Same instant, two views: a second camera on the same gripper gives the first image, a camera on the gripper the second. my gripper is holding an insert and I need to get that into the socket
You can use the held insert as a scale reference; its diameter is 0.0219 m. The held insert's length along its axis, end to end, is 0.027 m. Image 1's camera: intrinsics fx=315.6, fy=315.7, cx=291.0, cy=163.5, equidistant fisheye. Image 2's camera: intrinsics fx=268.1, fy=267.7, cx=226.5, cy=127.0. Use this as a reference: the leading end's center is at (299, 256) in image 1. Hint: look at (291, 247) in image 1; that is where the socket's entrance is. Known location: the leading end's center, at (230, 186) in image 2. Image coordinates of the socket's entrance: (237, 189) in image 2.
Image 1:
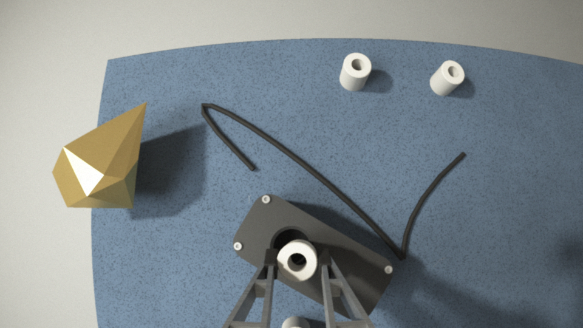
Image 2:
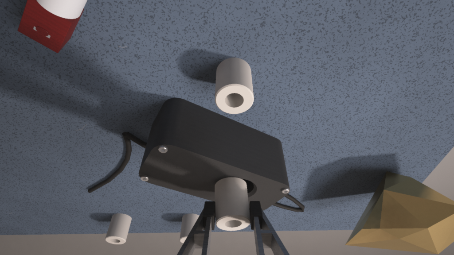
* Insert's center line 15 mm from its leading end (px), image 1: (298, 259)
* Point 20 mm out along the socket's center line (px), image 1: (291, 250)
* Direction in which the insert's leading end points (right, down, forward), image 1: [0.07, 0.18, 0.98]
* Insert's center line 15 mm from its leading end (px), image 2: (232, 206)
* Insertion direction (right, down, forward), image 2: [0.00, -0.72, 0.70]
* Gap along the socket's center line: 0.7 mm
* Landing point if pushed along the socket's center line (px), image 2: (230, 185)
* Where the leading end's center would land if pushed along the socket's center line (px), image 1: (299, 256)

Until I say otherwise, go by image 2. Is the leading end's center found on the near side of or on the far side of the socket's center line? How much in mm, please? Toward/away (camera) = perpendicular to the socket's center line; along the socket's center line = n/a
5.8 mm to the near side

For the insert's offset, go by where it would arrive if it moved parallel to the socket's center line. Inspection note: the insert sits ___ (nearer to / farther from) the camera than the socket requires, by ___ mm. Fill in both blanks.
Nearer to, 5.8 mm
